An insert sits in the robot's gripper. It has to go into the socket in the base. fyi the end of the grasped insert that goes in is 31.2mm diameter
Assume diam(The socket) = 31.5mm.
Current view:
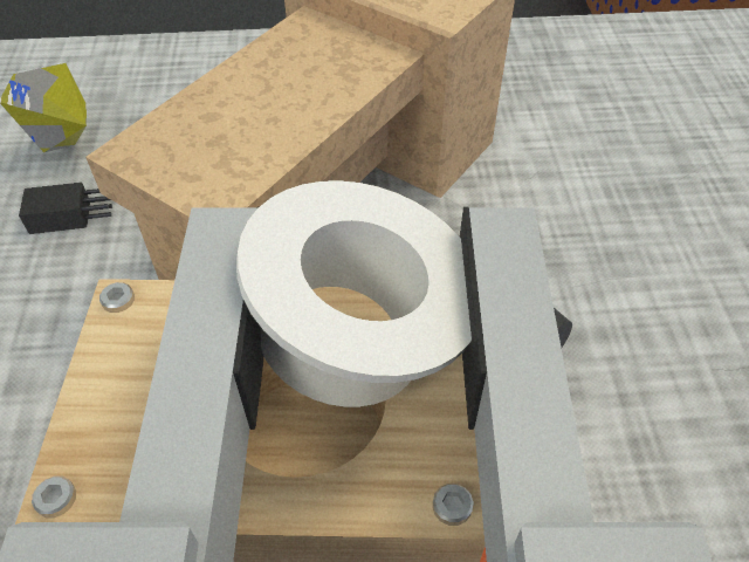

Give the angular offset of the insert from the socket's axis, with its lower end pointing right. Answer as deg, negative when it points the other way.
-15
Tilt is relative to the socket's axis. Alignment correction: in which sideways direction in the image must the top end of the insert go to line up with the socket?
Left
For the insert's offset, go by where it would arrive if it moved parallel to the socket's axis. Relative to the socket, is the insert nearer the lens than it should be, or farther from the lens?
Farther
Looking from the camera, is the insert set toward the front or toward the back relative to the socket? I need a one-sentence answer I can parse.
It is set toward the back.
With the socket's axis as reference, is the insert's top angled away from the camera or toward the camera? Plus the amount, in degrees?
0°
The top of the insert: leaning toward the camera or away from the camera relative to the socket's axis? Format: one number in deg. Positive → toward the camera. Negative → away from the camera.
0
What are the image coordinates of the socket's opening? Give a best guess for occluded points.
(302, 397)
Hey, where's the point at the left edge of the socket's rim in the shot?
(217, 408)
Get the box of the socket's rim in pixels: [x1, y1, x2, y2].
[218, 329, 385, 476]
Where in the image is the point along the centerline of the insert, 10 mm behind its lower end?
(353, 299)
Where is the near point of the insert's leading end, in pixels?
(351, 406)
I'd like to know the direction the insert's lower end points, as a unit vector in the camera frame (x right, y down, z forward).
[-0.26, 0.64, 0.72]
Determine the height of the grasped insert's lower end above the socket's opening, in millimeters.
10
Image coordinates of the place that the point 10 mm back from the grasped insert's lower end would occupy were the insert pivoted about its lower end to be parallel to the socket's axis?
(338, 299)
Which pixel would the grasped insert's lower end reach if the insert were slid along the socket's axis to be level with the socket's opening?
(343, 362)
